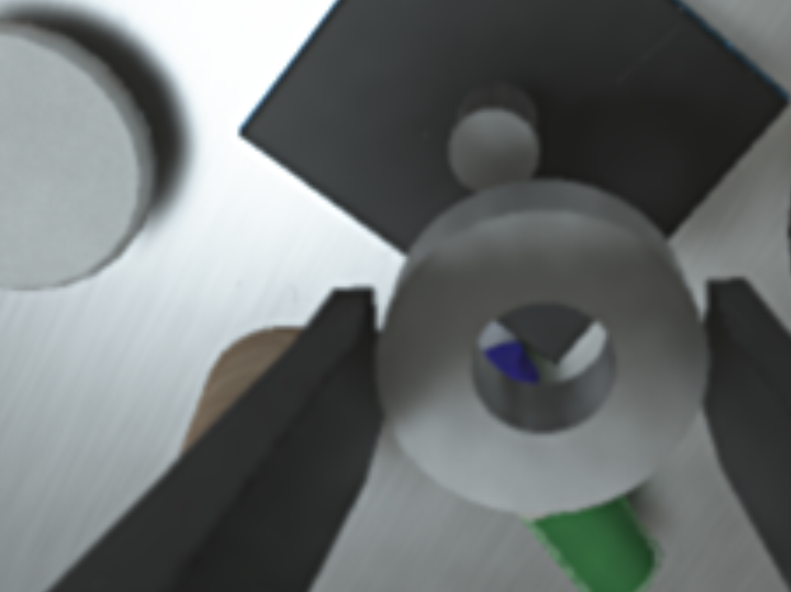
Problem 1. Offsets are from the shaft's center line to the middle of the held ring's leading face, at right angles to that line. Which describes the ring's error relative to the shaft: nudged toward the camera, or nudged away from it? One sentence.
It's nudged away from the camera.
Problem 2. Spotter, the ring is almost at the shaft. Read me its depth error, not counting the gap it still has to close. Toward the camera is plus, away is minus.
-17 mm
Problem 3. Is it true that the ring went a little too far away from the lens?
Yes
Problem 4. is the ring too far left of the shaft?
no
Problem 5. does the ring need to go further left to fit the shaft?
yes
